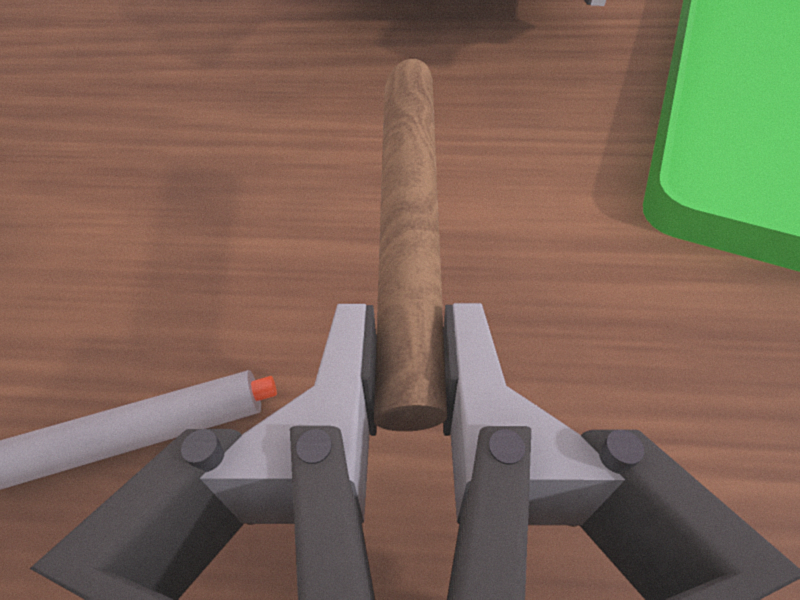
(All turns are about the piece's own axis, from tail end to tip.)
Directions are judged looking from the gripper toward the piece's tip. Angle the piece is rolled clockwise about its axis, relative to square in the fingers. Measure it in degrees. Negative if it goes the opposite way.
13
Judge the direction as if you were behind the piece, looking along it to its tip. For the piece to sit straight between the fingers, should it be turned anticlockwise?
yes
